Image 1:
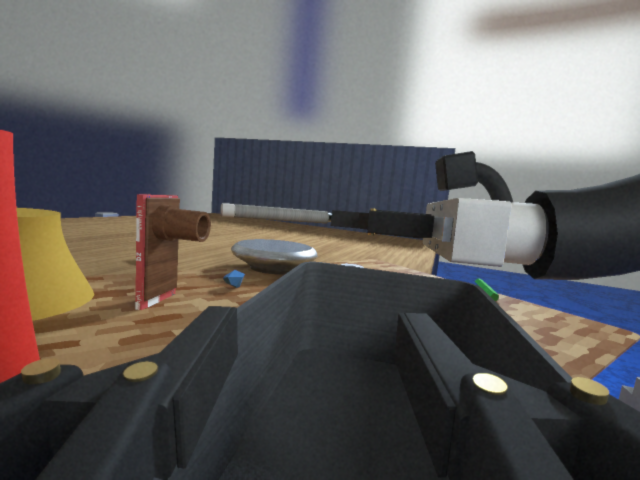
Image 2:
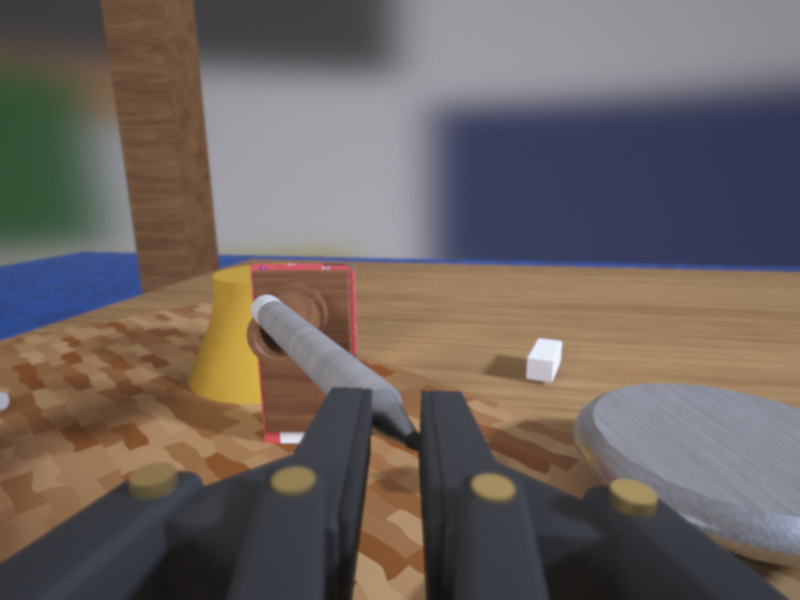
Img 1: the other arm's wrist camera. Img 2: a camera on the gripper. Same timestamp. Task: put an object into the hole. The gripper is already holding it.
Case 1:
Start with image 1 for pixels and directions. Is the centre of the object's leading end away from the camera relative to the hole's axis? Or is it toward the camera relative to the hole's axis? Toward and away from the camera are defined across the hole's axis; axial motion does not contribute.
toward
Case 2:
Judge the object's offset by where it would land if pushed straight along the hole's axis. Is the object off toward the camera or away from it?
toward
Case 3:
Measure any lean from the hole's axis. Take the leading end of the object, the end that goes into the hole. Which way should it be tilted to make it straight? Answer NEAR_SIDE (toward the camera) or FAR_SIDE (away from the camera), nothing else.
FAR_SIDE
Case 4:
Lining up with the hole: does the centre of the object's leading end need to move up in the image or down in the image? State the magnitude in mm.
down, 14 mm
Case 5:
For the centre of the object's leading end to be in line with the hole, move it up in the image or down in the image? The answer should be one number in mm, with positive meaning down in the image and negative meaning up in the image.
14
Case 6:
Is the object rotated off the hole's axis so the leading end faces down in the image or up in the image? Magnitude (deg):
down, 3°
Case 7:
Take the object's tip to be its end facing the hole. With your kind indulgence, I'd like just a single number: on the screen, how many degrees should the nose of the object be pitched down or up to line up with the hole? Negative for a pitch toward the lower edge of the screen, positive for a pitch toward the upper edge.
+3°
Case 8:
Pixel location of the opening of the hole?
[203, 226]
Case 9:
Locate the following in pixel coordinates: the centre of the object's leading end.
[220, 209]
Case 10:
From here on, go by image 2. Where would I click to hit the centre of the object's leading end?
[265, 308]
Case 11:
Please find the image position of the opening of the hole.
[277, 336]
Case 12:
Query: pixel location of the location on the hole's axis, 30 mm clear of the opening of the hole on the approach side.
[253, 367]
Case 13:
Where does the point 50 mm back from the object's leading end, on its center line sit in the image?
[315, 353]
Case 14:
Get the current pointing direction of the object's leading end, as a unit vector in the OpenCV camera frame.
[-0.49, -0.21, 0.85]
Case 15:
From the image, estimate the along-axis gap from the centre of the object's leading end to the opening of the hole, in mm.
13 mm
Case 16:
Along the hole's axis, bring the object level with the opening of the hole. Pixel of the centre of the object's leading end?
[275, 299]
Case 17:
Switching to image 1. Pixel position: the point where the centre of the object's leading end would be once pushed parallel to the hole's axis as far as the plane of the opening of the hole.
[204, 208]
